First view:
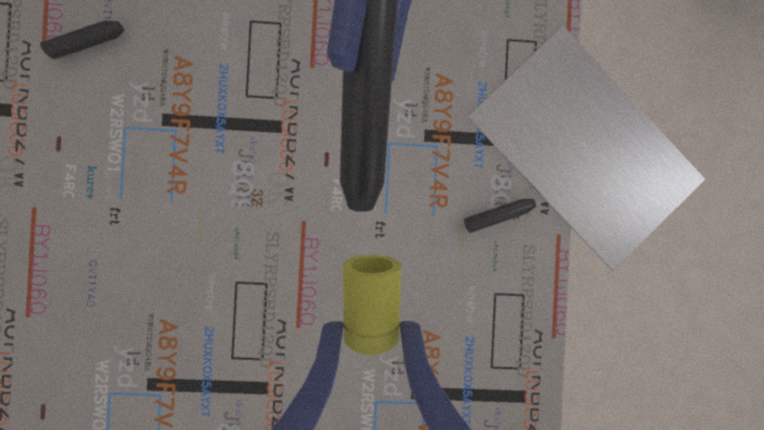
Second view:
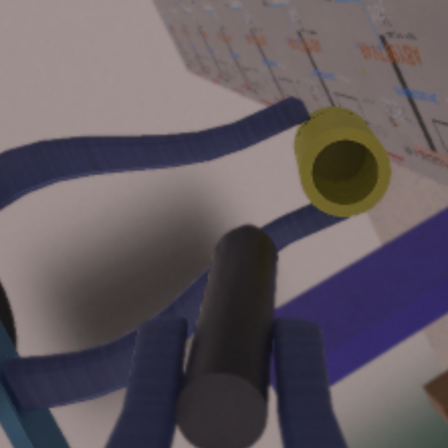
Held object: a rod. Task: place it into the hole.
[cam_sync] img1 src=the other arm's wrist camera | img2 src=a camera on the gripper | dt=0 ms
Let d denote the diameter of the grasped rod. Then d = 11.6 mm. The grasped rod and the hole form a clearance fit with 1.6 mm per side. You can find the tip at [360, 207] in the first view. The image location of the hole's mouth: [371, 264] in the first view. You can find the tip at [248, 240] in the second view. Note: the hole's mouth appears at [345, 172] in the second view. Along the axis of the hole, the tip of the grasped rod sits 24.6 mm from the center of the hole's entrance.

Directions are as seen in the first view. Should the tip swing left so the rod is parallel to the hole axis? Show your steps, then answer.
Tip at [360, 207]
30 mm back along its center line: [366, 86]
If it were straight, that would be at [360, 87]
The difference has a component of 6.6 px right
At about 4.17 px/mm, that's 6.6 / 4.17 = 1.6 mm
Its rear end leans asin(1.6 / 30) = 3° that way, so its tip points left
Final answer: no

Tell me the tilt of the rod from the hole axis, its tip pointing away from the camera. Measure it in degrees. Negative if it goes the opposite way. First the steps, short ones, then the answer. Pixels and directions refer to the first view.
If it were straight, the rod would be seen about 78° from end-on
It's seen about 73° from end-on
Its rear end leans 78 - 73 = 5° closer to the camera, so its tip points farther from the camera
Final answer: 5

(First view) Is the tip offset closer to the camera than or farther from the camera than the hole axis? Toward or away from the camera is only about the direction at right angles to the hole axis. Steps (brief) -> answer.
The first view: tip at [360, 207], hole at [371, 264]
The second view: tip at [248, 240], hole at [345, 172]
Let g be the gap along the axis, d the offset away from the first view's camera, and s the offset to the right in the first view
s ≈ -3.4 mm
In the first view it looks 14.8 mm out along the axis: 0.93 g + 0.37 d + 0.01 s = 14.8
In the second view it looks -22.0 mm across the axis (right is positive): 1.0 d + 0.06 s = -22.0
Solving: g = 24.6 mm, d = -21.8 mm
Final answer: closer

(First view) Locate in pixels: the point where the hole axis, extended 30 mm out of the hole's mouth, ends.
[372, 177]

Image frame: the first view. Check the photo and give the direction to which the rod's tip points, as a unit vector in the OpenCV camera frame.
[-0.07, 0.95, 0.30]

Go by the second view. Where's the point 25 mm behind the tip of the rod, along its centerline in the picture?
[238, 307]

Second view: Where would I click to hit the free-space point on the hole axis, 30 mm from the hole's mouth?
[363, 214]

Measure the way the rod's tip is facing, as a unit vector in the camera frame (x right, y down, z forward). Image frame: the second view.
[0.03, -0.19, 0.98]

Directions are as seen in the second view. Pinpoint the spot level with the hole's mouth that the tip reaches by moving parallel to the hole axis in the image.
[250, 202]

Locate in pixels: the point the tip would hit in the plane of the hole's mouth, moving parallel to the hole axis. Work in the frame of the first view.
[361, 293]
